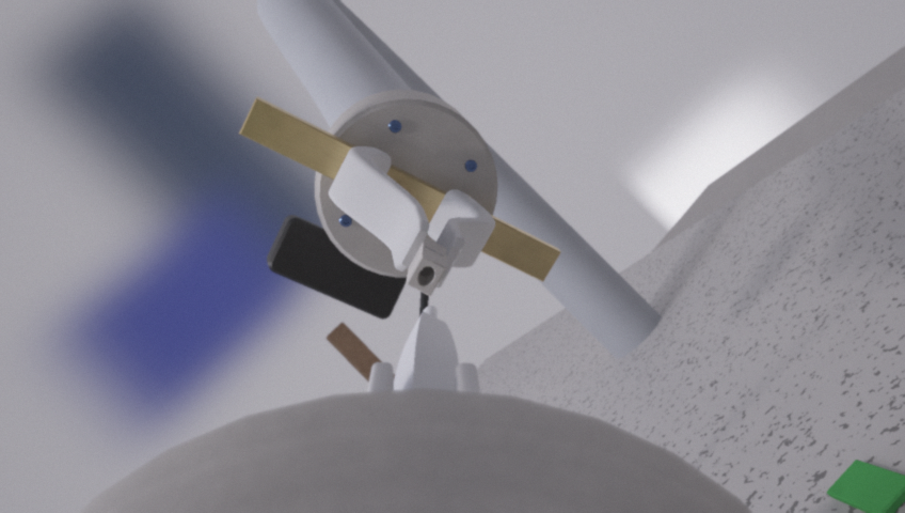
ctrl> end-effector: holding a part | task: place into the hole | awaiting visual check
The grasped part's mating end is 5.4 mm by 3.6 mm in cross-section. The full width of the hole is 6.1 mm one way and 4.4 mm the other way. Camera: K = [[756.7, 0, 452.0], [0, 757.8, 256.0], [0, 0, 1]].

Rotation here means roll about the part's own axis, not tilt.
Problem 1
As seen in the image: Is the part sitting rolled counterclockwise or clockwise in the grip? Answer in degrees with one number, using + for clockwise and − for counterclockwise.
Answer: 27
